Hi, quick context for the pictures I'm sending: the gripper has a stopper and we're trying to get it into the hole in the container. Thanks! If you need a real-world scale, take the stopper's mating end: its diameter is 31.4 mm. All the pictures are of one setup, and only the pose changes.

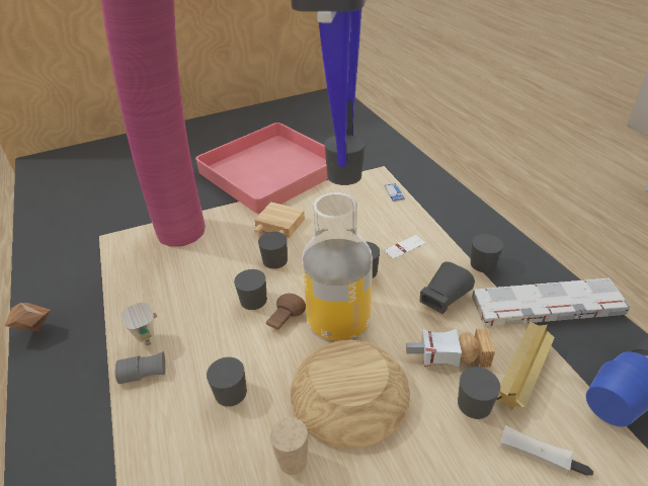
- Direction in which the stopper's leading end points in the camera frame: [0.02, 0.79, 0.61]
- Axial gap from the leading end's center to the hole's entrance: 20.5 mm

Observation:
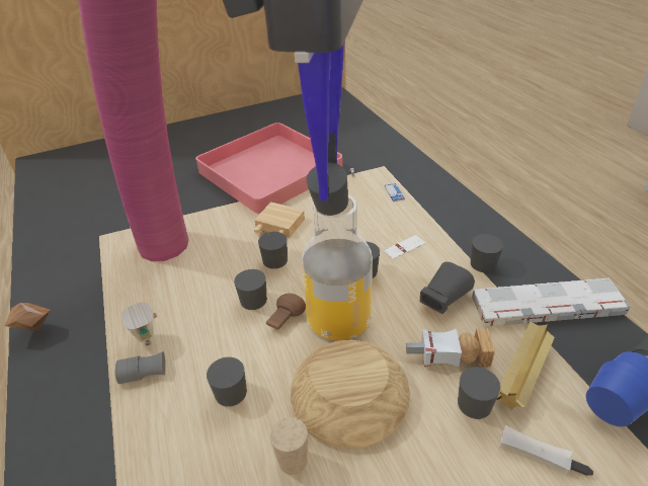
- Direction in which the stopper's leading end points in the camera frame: [0.14, 0.56, 0.81]
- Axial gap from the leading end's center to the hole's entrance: 5.2 mm

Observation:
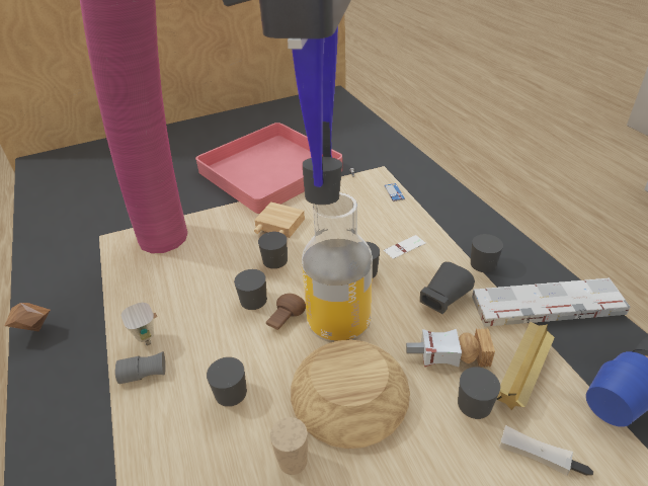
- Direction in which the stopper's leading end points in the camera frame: [0.00, 0.86, 0.51]
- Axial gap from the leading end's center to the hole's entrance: 7.3 mm

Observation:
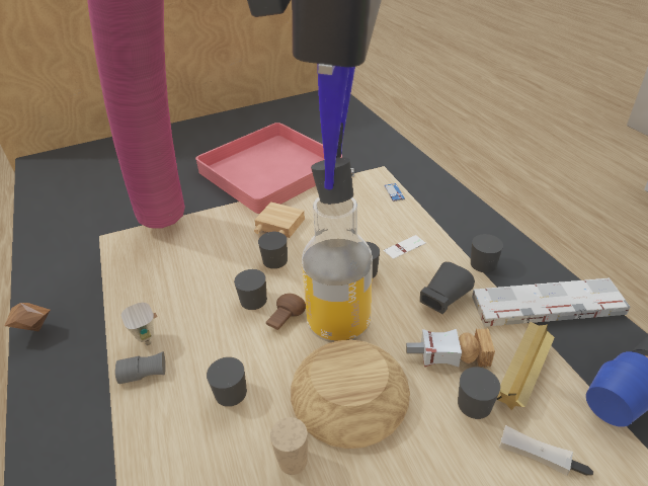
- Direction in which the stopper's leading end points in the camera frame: [0.19, 0.90, 0.39]
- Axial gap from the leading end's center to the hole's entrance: 5.9 mm
